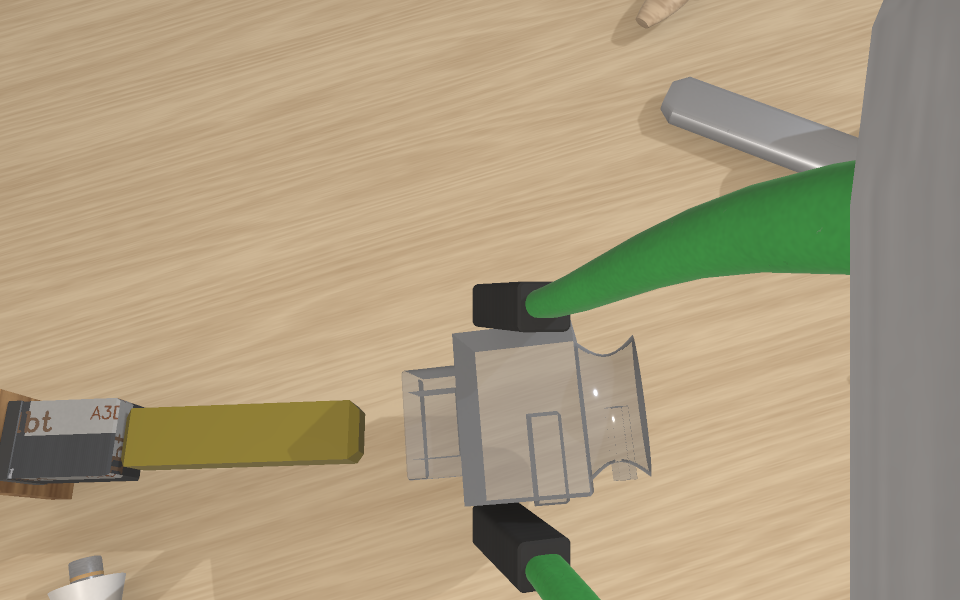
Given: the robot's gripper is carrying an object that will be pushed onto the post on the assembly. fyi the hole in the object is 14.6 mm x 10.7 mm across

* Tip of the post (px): (361, 431)
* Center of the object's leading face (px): (415, 426)
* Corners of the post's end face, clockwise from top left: (359, 409), (365, 413), (363, 453), (358, 450)
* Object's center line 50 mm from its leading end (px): (638, 404)
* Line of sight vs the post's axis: 76.2°
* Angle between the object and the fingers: 62.7°
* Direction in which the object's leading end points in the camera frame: [-0.98, 0.12, 0.14]
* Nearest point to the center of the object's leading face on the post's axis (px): (420, 429)
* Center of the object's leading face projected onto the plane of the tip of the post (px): (355, 428)

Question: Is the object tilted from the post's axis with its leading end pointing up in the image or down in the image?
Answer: Down

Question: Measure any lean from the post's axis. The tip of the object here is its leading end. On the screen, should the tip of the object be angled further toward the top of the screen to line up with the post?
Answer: Yes

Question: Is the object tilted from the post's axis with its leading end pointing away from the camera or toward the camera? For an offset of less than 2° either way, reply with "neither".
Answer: Away

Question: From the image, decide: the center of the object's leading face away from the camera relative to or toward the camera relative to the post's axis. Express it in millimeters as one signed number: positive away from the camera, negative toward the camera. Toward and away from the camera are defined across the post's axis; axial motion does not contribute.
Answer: -6

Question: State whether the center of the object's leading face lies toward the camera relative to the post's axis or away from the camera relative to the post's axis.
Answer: Toward

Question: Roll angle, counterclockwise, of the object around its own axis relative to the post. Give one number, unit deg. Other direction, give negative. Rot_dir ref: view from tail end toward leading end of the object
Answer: +5.6

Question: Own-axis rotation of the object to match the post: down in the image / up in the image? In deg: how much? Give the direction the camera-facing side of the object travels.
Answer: Up, 5.6°

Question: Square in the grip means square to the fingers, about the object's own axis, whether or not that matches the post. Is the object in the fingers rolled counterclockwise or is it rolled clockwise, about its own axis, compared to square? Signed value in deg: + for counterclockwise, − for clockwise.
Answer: -13.0
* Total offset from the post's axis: 6 mm
